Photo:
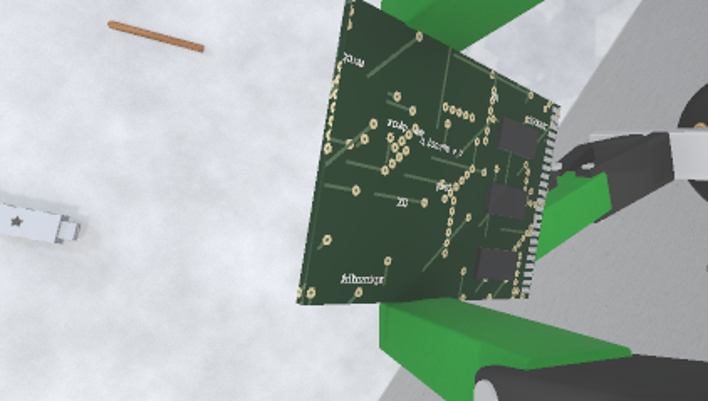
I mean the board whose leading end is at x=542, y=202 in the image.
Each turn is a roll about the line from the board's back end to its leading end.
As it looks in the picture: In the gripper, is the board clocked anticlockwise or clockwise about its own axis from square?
clockwise
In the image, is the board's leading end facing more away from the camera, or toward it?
away
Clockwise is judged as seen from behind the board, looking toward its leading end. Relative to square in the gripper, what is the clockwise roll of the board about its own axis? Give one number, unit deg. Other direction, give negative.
+8.0
